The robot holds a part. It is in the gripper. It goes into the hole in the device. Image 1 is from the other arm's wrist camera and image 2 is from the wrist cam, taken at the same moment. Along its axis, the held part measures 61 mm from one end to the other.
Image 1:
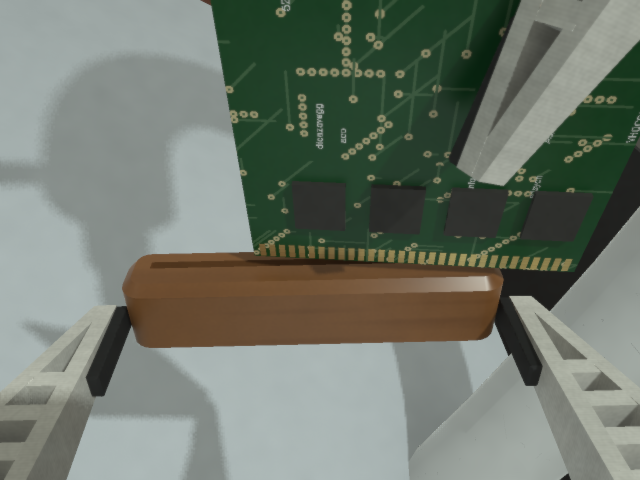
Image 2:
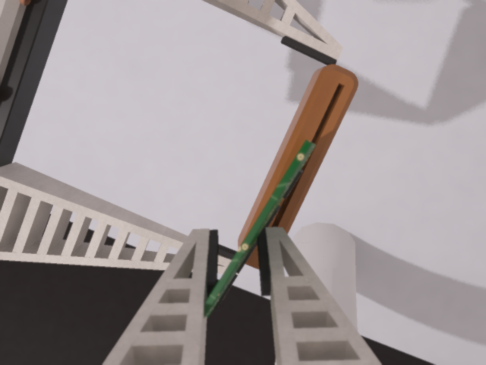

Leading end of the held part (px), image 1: (410, 261)
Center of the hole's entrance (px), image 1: (304, 262)
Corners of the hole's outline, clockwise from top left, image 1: (154, 262), (452, 255), (454, 261), (152, 268)
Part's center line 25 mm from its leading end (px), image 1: (423, 166)
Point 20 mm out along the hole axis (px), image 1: (301, 178)
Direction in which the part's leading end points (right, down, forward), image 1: [0.03, 0.67, 0.74]
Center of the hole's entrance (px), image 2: (301, 169)
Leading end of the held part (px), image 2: (266, 220)
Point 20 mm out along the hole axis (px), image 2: (311, 179)
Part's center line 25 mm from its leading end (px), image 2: (256, 234)
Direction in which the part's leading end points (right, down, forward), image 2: [0.18, -0.08, 0.98]
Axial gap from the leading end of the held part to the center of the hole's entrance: 3 mm
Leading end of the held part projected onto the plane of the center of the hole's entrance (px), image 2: (265, 218)
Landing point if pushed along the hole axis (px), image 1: (409, 271)
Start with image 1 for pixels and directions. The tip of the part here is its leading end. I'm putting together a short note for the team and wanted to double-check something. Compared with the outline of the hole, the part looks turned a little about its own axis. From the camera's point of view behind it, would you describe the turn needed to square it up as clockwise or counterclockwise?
Counterclockwise
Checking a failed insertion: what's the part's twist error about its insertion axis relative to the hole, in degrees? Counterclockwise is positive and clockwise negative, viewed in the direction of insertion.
-7°
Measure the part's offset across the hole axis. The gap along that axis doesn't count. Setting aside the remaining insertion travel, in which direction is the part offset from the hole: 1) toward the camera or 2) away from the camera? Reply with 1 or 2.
1
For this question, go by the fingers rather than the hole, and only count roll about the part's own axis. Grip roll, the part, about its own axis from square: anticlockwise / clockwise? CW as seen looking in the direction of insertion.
Clockwise
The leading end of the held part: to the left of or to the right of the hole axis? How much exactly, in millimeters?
Right, 22 mm
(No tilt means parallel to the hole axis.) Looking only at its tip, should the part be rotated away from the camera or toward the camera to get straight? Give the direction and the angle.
Toward the camera, 13°
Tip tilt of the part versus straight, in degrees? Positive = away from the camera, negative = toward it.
+13°
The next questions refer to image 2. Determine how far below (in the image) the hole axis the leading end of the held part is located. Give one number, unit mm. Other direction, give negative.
18
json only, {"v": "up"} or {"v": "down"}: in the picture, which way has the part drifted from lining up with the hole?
{"v": "down"}
